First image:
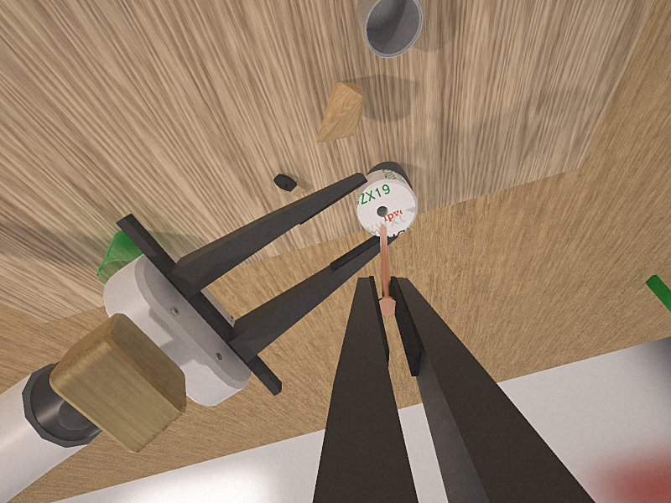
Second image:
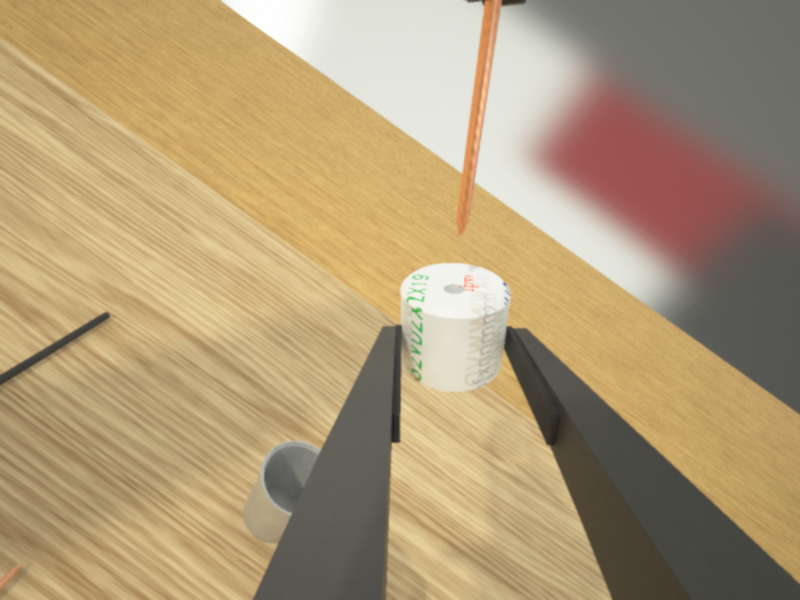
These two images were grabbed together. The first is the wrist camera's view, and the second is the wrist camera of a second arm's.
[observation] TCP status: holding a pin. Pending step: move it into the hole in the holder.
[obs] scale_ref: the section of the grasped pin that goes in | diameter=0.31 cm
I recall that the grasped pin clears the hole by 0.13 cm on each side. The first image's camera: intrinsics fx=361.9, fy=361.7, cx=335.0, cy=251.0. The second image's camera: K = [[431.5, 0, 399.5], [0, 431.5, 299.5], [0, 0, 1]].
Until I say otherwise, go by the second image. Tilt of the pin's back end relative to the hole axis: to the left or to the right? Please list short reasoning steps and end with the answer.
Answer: Leading end at (459, 237)
30 mm back along its center line: (477, 110)
If it were straight, that would be at (468, 107)
The difference has a component of 9.8 px to the right
At about 4.74 px/mm, that's 9.8 / 4.74 = 2.1 mm
Its back end leans asin(2.1 / 30) = 4° that way, so its leading end points to the left
So: Right
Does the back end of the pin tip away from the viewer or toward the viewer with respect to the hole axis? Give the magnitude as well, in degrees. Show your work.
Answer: Leading end at (459, 237)
30 mm back along its center line: (477, 110)
If it were straight, that would be at (468, 107)
The difference has a component of 1.7 px toward the viewer
At about 0.57 px/mm, that's 1.7 / 0.57 = 3.0 mm
Its back end leans asin(3.0 / 30) = 6° that way, so its leading end points away from the viewer
So: 6° toward
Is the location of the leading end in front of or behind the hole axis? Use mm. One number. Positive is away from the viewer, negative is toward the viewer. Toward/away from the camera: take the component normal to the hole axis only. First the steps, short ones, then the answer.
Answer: The second image: leading end at (459, 237), hole at (454, 289)
The first image: leading end at (382, 224), hole at (382, 211)
Let g be the gap along the axis, d the offset away from the second image's camera, and s the offset to the right in the second image
s ≈ 0.7 mm
In the second image it looks 13.0 mm out along the axis: 0.88 g + 0.48 d = 13.0
In the first image it looks -1.5 mm across the axis (right is positive): 0.99 d + 0.1 s = -1.5
Solving: g = 15.6 mm, d = -1.6 mm
So: -1.6
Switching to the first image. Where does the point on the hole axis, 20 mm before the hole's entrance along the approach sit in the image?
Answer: (386, 224)
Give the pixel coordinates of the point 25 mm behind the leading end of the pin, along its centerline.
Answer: (384, 250)
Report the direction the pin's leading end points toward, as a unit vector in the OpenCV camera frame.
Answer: [0.09, -0.49, 0.87]
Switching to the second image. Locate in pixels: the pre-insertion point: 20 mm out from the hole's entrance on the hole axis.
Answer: (458, 218)
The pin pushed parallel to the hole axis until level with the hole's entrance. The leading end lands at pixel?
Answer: (456, 292)
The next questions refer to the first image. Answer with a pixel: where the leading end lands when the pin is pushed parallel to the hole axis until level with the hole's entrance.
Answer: (379, 213)
